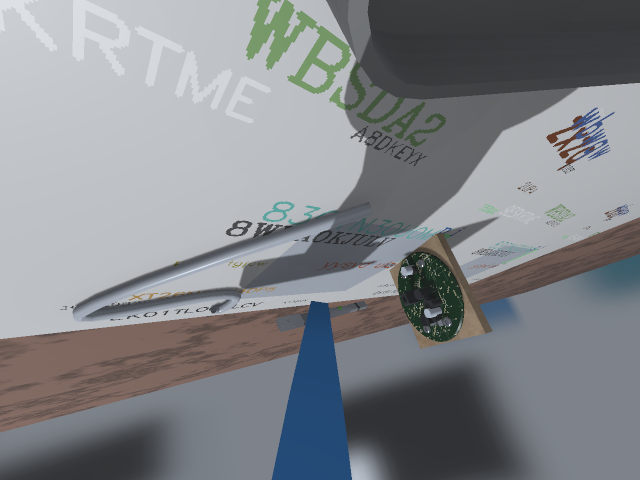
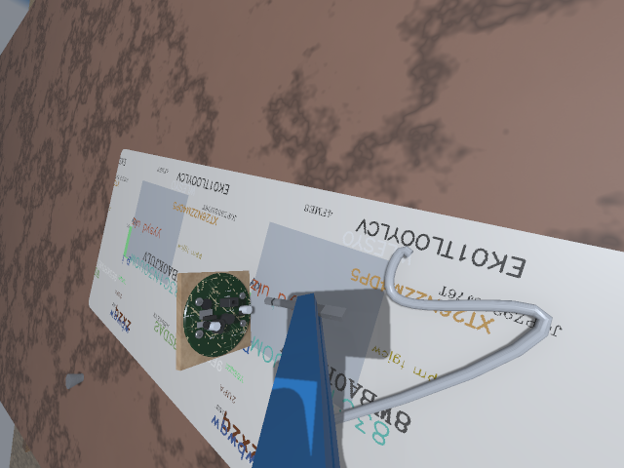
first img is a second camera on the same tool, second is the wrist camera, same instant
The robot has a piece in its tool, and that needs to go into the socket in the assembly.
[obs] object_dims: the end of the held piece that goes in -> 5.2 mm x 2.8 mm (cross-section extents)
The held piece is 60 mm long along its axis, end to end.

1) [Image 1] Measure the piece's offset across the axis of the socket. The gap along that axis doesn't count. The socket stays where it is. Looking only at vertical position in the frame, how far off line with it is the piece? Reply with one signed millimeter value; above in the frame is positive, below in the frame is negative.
+2.0 mm
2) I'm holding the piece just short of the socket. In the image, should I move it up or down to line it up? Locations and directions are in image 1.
down
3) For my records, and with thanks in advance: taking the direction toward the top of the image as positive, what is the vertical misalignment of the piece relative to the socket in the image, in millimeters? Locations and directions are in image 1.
+2.0 mm
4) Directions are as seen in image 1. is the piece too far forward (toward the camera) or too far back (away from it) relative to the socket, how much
too far back, 1.9 mm
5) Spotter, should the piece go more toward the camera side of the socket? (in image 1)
Yes
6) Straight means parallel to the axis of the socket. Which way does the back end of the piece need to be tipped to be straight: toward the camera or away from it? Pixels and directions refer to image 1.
The back end needs to be tipped away from the camera.
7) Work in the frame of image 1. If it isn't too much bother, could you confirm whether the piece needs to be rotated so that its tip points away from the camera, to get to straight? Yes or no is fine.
No
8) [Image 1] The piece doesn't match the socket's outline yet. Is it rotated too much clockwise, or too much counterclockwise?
It's rotated too much counterclockwise.
